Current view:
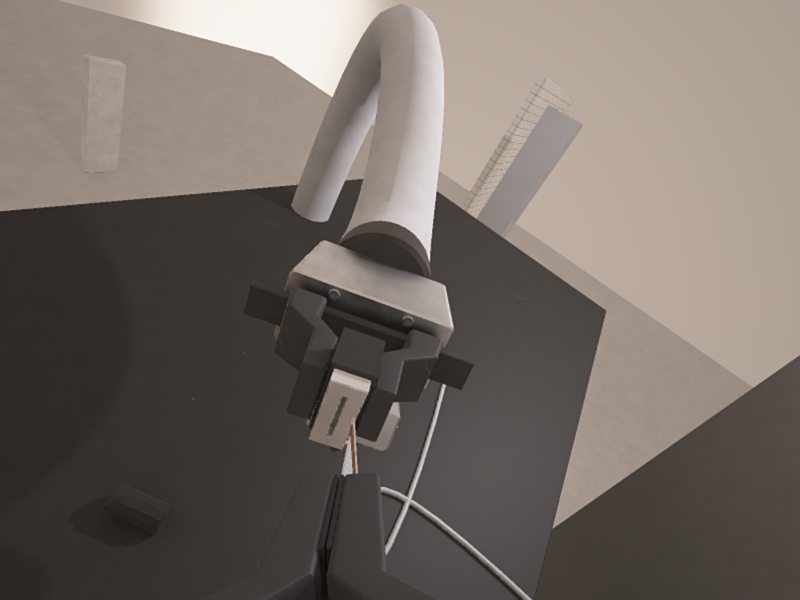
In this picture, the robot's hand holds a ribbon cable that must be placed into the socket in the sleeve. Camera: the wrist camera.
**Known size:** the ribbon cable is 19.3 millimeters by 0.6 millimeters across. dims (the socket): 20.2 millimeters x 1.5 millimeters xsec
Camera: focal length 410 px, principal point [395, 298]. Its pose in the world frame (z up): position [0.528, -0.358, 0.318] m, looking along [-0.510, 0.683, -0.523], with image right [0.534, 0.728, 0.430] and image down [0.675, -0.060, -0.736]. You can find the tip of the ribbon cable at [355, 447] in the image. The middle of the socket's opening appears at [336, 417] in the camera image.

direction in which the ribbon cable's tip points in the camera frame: [0.00, -0.22, 0.98]
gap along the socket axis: 11.3 mm
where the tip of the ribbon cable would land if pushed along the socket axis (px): [362, 416]
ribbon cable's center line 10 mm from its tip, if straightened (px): [347, 479]

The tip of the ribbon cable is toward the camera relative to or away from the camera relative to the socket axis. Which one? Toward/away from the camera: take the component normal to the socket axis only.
toward

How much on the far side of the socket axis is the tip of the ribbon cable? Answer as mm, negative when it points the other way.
-3.6

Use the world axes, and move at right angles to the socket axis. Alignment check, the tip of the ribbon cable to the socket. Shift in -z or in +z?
-z

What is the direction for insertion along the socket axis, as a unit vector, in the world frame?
[-0.73, 0.68, 0.02]

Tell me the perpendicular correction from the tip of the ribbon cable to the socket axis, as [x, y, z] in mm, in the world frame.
[-4.8, -4.9, -5.1]

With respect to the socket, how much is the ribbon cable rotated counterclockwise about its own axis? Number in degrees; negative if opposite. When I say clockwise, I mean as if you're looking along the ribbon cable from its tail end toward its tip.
22

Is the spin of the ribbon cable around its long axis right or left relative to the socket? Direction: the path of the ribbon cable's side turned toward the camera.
left

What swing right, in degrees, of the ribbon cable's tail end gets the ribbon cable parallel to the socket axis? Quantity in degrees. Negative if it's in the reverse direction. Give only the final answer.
-2

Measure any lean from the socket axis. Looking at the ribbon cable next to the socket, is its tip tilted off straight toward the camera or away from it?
Its tip is tilted off away from the camera.

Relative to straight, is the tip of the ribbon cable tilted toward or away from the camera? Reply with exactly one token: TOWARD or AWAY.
AWAY

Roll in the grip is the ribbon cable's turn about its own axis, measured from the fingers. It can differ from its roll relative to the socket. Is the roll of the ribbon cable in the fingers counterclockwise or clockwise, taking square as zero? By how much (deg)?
0°

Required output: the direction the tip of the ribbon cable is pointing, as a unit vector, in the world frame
[-0.65, 0.68, -0.35]
